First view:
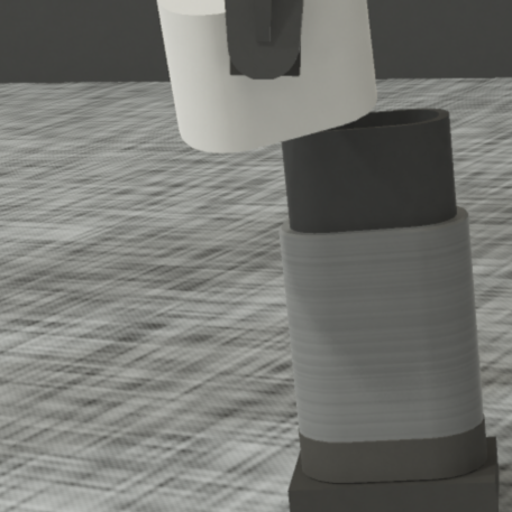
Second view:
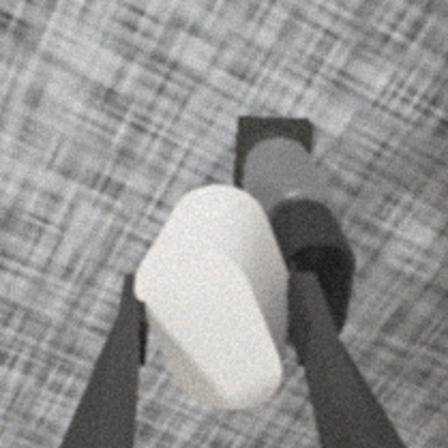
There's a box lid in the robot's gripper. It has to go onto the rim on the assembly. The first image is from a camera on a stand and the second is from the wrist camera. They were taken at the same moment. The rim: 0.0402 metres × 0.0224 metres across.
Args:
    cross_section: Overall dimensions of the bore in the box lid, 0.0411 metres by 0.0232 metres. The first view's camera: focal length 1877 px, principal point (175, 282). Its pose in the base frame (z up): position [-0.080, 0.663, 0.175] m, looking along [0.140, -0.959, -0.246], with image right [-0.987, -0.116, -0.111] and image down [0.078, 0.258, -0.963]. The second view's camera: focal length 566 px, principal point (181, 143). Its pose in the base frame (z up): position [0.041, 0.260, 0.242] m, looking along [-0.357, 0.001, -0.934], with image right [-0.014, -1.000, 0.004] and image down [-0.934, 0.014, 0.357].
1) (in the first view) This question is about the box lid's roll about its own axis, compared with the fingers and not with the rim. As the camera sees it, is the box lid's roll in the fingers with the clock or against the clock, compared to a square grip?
against the clock

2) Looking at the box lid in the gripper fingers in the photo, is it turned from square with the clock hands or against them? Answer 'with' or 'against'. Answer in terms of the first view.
against

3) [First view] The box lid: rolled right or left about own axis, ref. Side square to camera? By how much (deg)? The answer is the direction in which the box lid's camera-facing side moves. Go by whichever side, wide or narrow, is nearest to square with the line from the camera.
right, 17 degrees

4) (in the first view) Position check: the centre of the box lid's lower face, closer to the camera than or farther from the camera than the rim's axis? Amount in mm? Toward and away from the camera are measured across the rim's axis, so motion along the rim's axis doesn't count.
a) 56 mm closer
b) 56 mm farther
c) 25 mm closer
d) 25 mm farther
c

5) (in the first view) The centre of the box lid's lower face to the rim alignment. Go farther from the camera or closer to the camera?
farther

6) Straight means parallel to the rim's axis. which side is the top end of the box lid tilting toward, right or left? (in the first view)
left

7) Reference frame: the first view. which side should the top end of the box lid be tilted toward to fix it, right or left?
right

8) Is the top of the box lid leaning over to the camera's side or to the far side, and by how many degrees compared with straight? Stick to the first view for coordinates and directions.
To the camera's side, 15 degrees.

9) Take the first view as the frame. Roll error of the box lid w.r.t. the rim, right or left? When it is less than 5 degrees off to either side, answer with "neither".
right

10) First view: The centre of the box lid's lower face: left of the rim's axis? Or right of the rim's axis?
left

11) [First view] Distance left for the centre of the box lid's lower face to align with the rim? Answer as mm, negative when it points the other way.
-20

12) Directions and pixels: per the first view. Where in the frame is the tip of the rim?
(364, 120)

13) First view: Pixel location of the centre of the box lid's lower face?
(278, 115)

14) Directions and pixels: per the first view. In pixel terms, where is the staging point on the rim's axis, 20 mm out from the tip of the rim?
(356, 36)

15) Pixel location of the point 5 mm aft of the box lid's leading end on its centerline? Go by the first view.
(275, 95)

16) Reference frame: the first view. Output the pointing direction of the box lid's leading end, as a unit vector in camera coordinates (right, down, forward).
[0.15, 0.86, 0.48]

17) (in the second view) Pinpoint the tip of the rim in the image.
(314, 294)

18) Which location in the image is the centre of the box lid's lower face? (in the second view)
(232, 257)

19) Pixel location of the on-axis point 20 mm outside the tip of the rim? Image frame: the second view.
(330, 338)

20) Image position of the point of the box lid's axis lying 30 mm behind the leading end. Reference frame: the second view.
(210, 323)

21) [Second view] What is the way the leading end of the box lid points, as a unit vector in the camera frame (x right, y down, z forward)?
[0.25, -0.33, 0.91]

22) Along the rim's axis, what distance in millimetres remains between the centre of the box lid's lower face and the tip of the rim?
7 mm

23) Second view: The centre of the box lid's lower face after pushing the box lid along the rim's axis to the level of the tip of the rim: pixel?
(230, 244)

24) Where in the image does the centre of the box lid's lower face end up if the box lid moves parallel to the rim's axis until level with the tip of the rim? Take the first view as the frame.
(281, 147)

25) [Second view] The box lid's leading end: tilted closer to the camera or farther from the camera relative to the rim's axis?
farther

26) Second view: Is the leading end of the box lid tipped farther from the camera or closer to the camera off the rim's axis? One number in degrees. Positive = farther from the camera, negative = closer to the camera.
5
